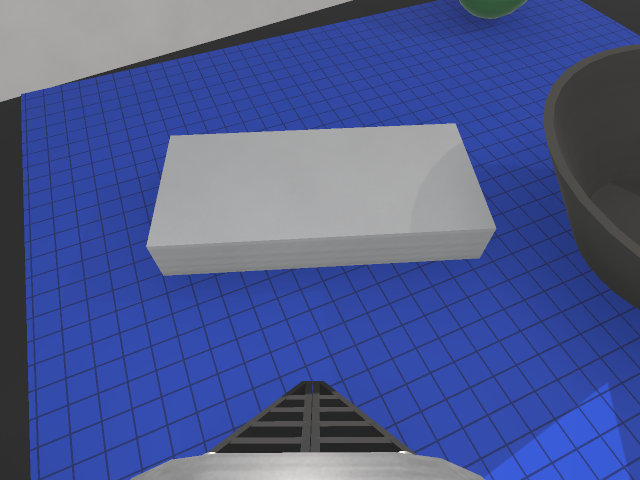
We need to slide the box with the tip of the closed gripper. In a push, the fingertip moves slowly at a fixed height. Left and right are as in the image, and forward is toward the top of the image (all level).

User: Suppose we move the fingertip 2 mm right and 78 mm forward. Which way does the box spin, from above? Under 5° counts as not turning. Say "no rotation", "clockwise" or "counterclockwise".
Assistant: no rotation

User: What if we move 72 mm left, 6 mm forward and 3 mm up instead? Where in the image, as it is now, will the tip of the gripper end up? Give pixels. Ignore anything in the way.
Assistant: (91, 364)

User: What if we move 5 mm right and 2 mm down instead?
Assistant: (327, 388)

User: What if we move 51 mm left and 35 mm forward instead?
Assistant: (176, 290)

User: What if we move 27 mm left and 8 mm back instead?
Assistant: (224, 413)

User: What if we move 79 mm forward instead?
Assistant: (314, 200)
